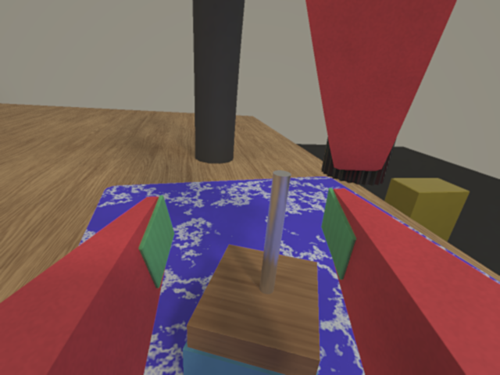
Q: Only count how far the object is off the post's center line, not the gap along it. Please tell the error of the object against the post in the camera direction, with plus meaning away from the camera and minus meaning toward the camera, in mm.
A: +12 mm
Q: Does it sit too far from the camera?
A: Yes.
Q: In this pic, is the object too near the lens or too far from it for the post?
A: Too far
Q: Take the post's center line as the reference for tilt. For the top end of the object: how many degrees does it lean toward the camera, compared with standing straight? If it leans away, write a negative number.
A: -2°
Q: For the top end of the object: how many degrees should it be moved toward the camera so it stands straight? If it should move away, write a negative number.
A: +2°
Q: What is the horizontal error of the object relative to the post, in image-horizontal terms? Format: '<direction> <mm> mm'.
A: right 31 mm
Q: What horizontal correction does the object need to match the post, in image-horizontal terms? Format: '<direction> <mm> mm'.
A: left 31 mm
